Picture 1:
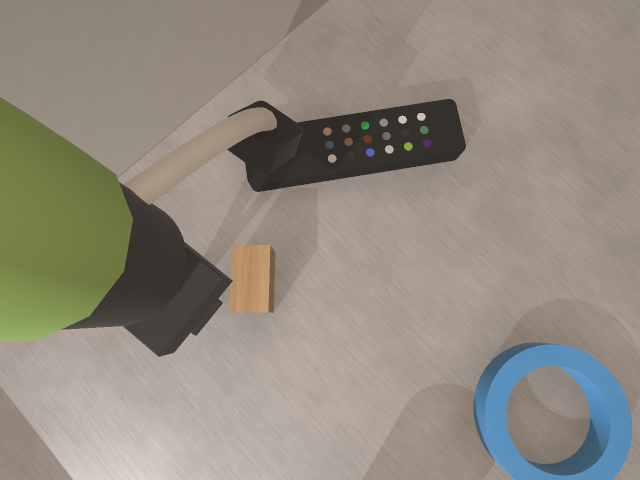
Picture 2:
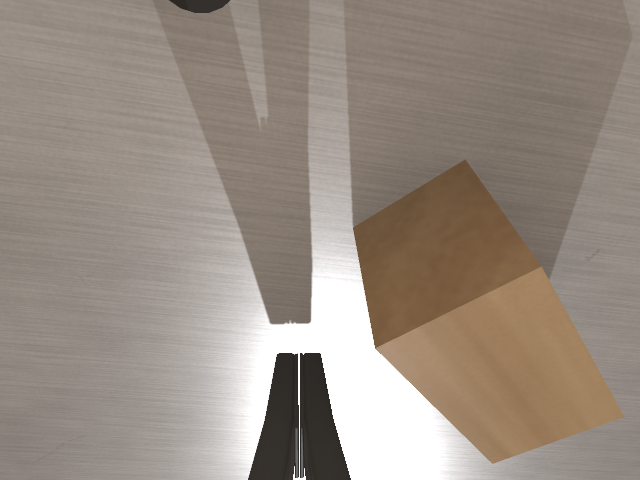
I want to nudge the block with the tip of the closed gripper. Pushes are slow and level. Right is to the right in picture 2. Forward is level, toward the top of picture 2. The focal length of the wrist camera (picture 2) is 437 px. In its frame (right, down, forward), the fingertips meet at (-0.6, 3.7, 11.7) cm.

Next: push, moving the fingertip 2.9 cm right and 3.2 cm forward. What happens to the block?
It slides, and turns clockwise by about 35° (seen from above).

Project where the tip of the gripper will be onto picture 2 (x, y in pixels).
(422, 289)

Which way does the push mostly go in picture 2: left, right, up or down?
right

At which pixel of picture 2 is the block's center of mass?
(479, 315)

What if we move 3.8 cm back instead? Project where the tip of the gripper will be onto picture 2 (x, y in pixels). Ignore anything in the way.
(302, 453)

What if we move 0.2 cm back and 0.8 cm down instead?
(299, 359)

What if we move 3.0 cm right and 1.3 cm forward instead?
(417, 344)
